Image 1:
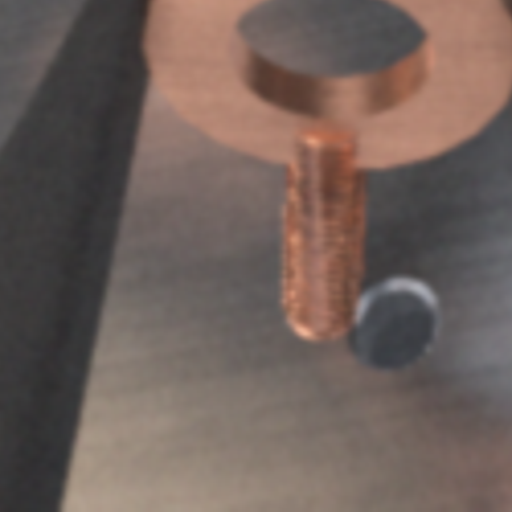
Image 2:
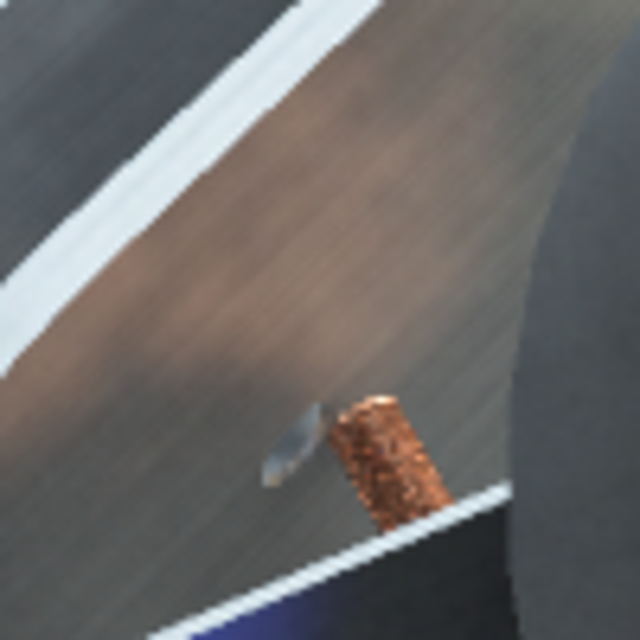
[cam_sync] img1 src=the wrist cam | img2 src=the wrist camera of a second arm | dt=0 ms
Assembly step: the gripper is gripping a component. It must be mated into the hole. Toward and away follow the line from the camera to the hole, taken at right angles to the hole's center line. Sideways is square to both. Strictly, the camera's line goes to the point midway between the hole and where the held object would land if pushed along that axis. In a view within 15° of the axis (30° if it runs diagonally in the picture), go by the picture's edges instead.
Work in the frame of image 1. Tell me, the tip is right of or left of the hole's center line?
Left
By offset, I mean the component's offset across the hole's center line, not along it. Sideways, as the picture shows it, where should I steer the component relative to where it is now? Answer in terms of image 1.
Further right
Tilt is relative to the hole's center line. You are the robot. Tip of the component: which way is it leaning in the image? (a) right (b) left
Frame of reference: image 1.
b
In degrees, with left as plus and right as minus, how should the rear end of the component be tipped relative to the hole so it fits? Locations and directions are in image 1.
+19.2°
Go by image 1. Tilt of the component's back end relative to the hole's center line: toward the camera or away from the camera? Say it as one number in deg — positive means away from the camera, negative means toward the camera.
-11.4
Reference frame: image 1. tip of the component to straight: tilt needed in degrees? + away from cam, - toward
-11.4°
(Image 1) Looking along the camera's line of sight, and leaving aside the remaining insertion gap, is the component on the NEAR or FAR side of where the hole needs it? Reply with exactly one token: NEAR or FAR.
FAR
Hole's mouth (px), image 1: (393, 324)
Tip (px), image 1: (321, 307)
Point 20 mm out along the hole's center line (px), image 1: (298, 174)
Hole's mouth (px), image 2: (297, 444)
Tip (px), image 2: (362, 419)
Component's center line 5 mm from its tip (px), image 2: (392, 474)
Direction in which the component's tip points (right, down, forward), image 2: [-0.43, -0.81, 0.40]
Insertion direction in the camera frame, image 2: [-0.74, -0.60, 0.30]
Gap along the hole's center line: 1.7 mm
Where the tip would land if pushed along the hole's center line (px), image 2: (344, 406)
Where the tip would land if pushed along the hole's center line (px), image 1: (329, 318)
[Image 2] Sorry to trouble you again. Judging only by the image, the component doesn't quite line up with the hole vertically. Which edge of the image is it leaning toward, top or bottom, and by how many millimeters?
Top, 4.4 mm
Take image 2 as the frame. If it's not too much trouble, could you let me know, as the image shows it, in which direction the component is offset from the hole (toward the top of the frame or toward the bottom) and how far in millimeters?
Toward the top of the frame, 4.4 mm
